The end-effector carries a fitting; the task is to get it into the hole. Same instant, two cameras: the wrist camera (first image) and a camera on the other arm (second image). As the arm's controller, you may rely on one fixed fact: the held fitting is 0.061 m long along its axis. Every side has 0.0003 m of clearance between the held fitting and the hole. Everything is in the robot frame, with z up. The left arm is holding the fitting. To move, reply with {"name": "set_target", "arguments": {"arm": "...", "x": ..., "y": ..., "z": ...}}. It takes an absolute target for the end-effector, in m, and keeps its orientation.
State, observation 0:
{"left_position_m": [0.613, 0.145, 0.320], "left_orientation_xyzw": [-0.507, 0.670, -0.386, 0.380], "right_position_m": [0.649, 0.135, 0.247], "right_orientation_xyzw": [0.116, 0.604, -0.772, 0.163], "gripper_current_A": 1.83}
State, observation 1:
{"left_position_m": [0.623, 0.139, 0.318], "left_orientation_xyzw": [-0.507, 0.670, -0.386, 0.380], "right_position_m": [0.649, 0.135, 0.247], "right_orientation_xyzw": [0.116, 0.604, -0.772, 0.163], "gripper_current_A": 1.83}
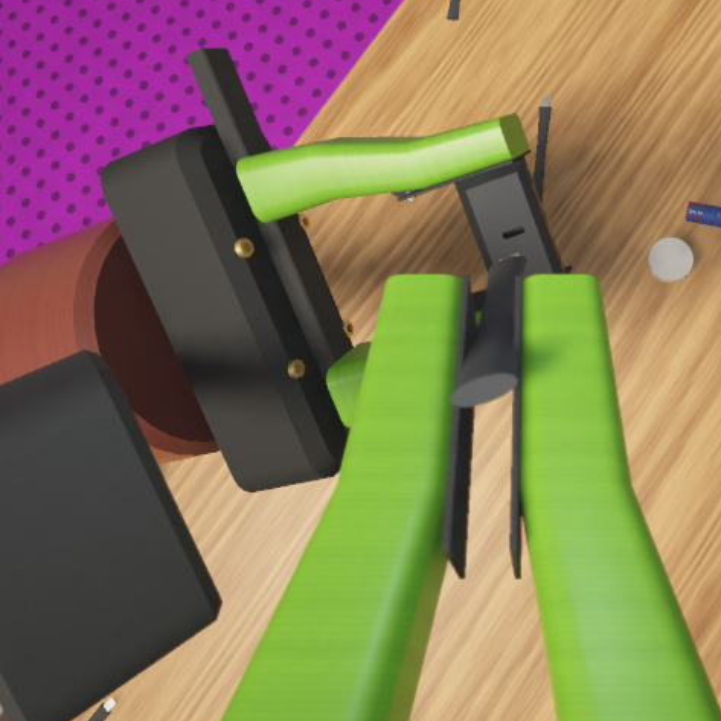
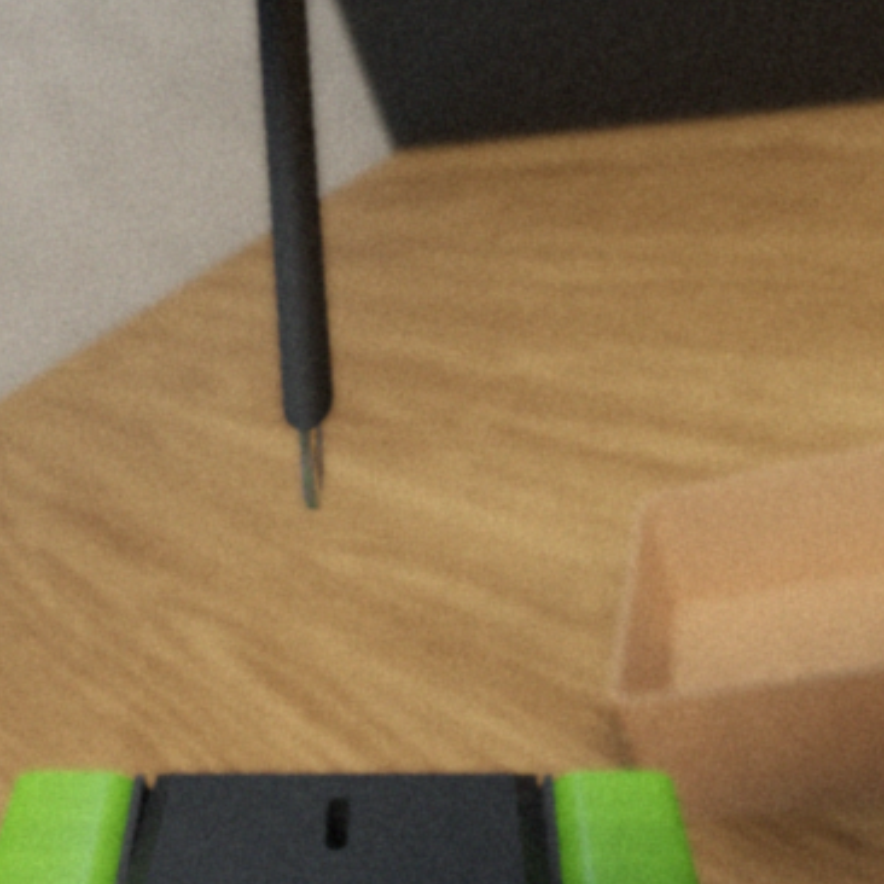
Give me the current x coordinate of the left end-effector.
0.623
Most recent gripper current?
1.83 A
